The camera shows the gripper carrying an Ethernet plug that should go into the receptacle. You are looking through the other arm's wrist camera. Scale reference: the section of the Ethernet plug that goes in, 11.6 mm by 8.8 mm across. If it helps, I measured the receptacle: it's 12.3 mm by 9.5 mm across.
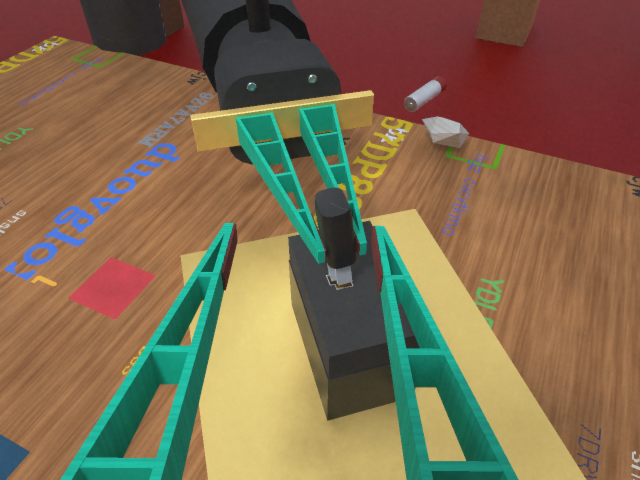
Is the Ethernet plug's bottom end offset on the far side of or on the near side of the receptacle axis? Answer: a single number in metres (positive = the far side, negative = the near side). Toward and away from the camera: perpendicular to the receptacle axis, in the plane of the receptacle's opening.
-0.0009
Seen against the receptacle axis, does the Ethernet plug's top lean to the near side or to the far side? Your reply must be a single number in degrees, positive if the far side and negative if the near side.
-3
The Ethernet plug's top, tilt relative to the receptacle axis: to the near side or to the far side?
Near side
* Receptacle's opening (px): [340, 277]
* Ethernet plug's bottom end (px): [341, 274]
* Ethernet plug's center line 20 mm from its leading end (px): [337, 245]
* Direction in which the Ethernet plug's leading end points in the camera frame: [0.11, 0.68, 0.73]
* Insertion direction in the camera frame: [0.00, 0.71, 0.70]
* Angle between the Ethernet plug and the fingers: 93 deg
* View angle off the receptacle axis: 41 deg
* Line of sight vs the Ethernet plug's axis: 39 deg
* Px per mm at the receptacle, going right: 2.2
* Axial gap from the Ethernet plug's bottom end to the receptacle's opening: 0.0032 m
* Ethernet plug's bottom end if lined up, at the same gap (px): [341, 272]
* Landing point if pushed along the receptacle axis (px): [341, 279]
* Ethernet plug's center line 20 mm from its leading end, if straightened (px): [343, 243]
